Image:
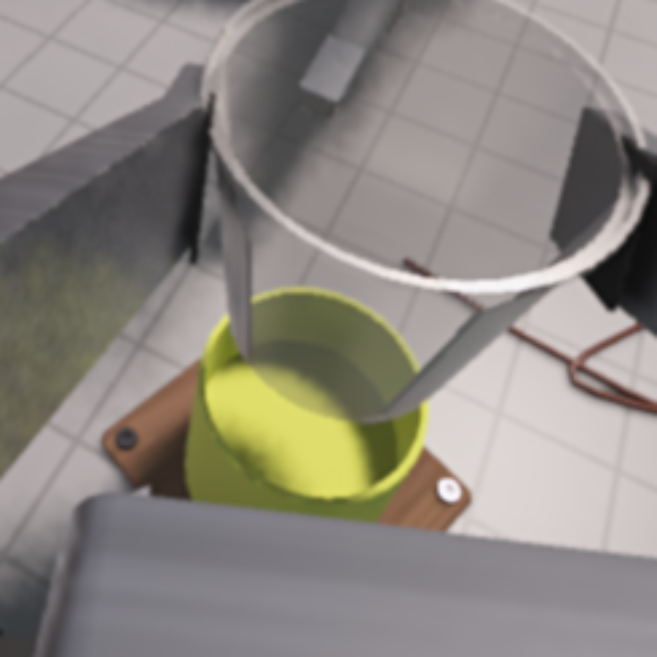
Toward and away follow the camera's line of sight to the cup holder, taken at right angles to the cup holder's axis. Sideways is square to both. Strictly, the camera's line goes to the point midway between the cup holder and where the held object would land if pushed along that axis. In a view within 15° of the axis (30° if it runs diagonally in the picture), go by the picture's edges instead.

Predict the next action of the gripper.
It's lined up and straight, so guide it straight in.
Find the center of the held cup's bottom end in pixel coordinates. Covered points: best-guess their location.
[341, 311]
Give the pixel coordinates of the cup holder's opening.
[313, 385]
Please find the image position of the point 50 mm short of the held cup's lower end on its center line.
[411, 127]
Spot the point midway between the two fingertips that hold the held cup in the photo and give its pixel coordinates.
[386, 153]
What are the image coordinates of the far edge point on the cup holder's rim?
[344, 300]
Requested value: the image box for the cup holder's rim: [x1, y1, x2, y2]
[205, 291, 422, 496]
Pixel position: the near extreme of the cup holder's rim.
[277, 485]
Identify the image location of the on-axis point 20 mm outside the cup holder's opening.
[331, 337]
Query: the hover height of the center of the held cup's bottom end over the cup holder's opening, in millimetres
30.1 mm
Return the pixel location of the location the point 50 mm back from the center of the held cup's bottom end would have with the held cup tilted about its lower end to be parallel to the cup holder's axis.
[409, 127]
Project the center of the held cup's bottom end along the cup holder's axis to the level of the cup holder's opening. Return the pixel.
[313, 387]
